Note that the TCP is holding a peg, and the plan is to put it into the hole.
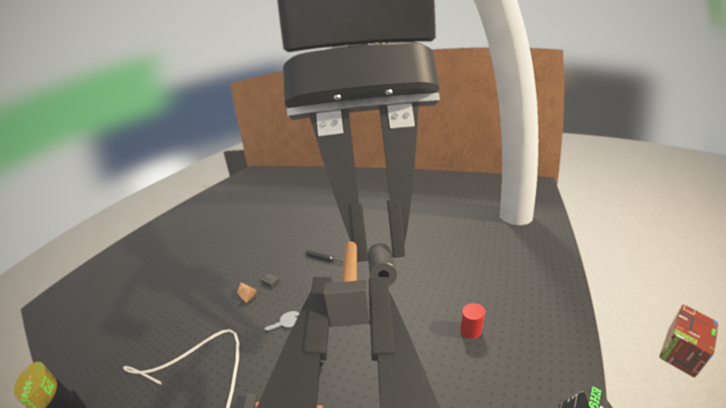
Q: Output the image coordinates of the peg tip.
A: (350, 246)
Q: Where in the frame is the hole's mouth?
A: (383, 275)
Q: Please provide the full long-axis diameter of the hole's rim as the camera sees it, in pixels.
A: 12 px
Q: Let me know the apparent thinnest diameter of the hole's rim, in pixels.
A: 10 px
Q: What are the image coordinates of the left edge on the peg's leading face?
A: (344, 247)
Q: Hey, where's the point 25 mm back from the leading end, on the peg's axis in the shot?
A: (349, 263)
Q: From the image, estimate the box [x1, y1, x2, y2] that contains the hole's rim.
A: [377, 270, 389, 280]
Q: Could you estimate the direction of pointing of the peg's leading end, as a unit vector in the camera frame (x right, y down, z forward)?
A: [-0.02, -0.22, 0.98]
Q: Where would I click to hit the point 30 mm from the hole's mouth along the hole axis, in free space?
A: (388, 299)
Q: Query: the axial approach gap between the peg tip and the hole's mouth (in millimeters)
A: 1.5 mm
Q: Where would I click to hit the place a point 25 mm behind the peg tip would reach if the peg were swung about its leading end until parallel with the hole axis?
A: (349, 263)
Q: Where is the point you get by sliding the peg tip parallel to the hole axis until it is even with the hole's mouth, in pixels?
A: (350, 246)
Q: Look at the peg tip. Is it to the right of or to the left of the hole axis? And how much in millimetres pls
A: left, 18.6 mm
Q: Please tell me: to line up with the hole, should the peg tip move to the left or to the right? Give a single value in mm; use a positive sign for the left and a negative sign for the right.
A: -18.6
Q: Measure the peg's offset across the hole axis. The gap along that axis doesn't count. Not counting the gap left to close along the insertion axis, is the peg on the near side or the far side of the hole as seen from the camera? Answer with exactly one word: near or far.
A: near
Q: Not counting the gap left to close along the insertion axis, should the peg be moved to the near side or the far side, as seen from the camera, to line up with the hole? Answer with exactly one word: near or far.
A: far
